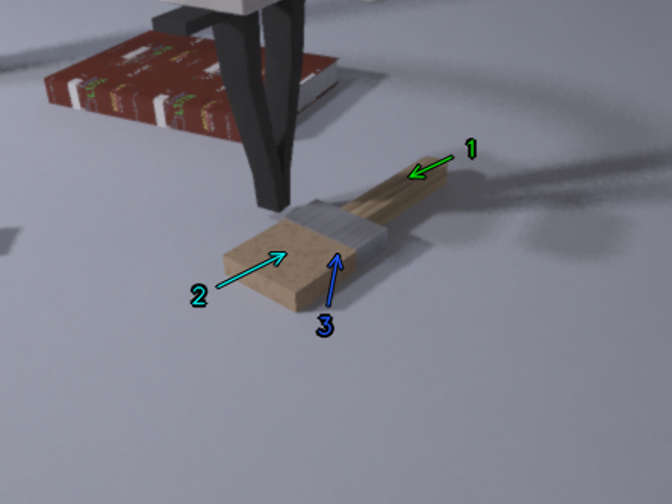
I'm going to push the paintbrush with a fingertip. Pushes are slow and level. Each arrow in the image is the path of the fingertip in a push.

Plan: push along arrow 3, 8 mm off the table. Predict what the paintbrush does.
It slides, and turns clockwise by about 10° (seen from above).
